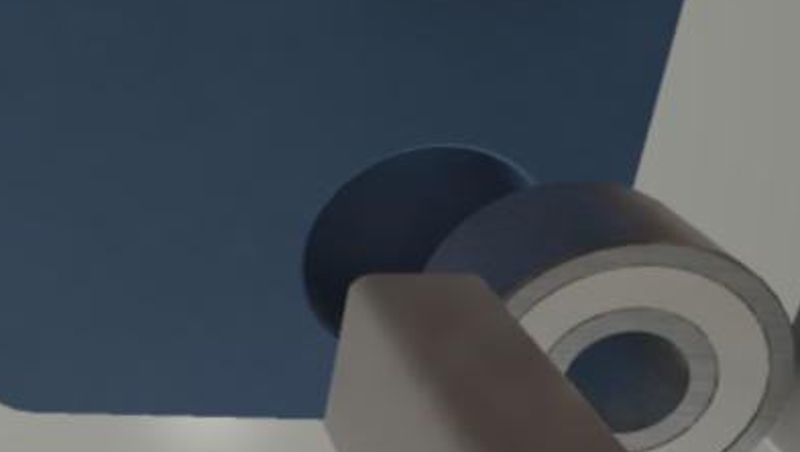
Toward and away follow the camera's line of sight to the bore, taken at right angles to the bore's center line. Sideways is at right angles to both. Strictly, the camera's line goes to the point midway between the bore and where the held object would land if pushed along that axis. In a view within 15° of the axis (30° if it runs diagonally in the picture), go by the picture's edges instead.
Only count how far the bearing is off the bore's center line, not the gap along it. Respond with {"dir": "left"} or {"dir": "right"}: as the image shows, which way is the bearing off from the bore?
{"dir": "right"}
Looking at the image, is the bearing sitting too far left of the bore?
No
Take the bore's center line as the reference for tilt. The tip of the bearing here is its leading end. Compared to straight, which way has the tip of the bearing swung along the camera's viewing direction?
Away from the camera
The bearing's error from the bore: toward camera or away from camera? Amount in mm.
Toward camera, 1.5 mm.
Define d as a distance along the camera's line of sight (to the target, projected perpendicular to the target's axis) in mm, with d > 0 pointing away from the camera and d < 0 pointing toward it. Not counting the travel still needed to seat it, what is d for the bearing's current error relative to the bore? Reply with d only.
-1.5
